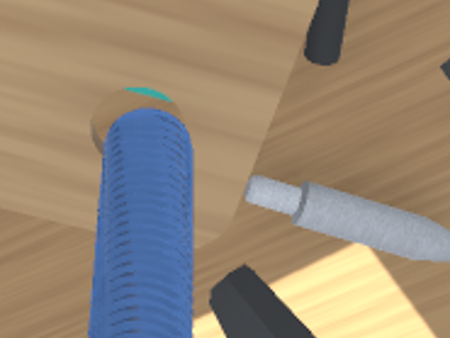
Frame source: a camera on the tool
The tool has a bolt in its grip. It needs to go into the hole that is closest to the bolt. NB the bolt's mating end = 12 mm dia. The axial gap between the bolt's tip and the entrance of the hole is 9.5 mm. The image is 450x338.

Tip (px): (148, 145)
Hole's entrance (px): (137, 129)
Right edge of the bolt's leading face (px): (191, 147)
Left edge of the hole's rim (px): (90, 128)
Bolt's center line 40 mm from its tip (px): (140, 331)
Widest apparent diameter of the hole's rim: 94 px
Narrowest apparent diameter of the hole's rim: 82 px
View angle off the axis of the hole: 31.2 deg
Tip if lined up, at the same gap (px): (136, 167)
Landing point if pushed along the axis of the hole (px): (148, 108)
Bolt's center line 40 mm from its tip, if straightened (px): (146, 337)

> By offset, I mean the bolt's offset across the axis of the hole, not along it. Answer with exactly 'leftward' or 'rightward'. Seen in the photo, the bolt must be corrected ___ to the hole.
leftward

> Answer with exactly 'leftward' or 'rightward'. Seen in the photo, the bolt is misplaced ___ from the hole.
rightward

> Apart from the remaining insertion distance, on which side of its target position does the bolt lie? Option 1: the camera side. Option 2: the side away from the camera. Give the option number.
1

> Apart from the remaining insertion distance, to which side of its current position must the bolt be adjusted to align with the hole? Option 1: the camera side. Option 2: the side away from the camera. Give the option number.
2
